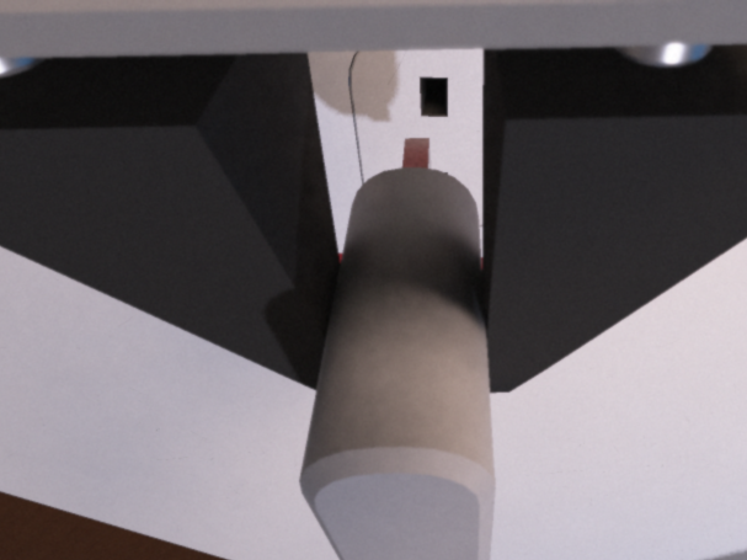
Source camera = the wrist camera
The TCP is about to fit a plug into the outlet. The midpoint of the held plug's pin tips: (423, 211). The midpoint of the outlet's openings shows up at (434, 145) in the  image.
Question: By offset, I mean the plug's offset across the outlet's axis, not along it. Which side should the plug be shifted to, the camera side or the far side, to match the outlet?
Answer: The far side, 7 mm.
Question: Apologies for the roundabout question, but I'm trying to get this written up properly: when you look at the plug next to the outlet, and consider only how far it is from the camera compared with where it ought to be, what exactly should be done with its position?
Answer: Move it farther from the camera
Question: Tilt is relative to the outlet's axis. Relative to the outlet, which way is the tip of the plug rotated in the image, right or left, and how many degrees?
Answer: Left, 2 degrees
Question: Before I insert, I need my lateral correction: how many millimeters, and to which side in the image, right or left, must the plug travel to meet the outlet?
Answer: 1 mm, right
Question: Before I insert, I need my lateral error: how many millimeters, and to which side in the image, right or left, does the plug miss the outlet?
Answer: 1 mm, left
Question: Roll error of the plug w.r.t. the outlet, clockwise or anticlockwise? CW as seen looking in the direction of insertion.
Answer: Anticlockwise
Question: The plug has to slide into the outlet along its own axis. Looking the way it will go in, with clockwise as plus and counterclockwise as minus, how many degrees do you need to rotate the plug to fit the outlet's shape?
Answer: +2°
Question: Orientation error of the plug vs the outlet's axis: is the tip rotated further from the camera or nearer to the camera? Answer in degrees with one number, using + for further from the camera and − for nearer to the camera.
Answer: -1
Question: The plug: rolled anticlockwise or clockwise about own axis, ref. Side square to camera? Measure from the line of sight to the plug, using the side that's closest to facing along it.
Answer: Anticlockwise
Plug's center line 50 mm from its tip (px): (412, 450)
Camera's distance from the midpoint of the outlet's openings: 13.6 cm
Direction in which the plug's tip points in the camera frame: [-0.02, -0.78, 0.62]
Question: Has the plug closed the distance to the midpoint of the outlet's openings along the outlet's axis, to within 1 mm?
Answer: No
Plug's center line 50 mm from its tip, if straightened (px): (397, 446)
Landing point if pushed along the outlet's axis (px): (433, 117)
